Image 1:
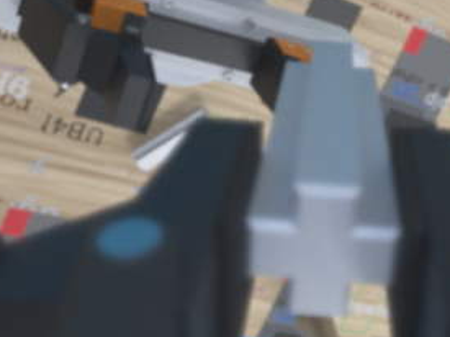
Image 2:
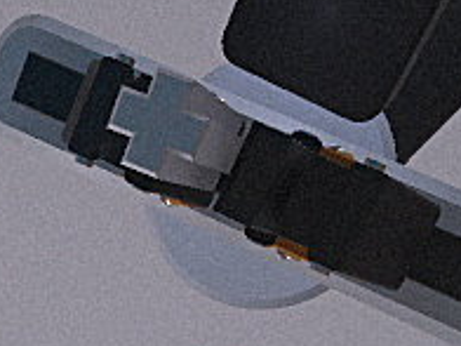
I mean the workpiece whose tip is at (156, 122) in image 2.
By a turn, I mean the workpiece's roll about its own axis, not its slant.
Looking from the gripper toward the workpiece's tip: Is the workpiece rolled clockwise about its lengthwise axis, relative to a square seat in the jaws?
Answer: Yes
